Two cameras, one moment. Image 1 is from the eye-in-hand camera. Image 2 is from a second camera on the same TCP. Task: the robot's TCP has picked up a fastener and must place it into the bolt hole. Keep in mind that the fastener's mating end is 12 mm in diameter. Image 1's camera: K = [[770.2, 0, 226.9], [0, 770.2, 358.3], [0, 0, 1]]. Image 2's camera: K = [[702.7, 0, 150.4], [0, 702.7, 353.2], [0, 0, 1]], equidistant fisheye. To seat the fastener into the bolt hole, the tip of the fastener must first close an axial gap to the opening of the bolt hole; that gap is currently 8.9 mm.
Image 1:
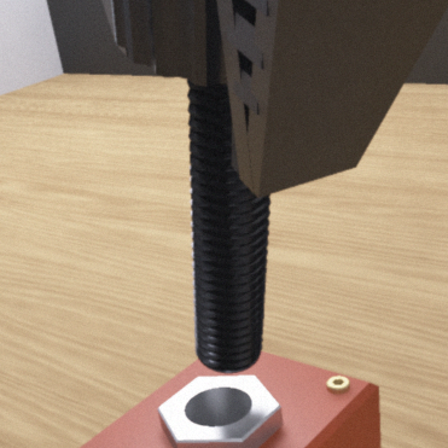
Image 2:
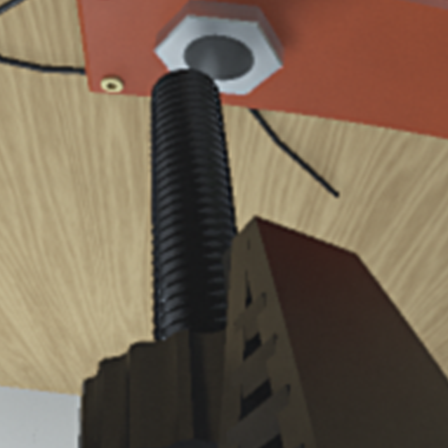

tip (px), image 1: [228, 350]
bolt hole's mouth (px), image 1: [218, 406]
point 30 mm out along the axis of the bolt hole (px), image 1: [192, 252]
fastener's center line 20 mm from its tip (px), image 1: [229, 263]
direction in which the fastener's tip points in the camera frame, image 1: [-0.01, 0.68, 0.74]
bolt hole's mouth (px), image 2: [218, 58]
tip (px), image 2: [185, 95]
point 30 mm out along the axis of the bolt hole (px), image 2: [203, 206]
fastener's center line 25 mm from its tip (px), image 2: [192, 199]
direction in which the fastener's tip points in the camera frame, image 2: [-0.01, -0.84, 0.54]
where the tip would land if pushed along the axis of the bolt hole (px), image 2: [190, 55]
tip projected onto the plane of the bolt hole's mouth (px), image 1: [234, 391]

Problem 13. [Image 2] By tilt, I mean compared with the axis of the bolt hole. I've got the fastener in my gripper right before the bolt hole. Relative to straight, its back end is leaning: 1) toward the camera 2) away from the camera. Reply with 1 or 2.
1

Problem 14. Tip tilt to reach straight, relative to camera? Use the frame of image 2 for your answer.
16° toward the camera.

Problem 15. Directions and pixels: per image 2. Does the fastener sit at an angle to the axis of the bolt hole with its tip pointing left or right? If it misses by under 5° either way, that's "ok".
left

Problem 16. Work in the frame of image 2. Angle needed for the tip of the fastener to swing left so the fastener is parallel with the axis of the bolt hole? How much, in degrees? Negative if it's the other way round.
-7

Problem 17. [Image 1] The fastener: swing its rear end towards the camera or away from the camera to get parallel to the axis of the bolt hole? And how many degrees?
17° away

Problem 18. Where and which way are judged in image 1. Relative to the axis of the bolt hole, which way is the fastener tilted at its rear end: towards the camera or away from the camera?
towards
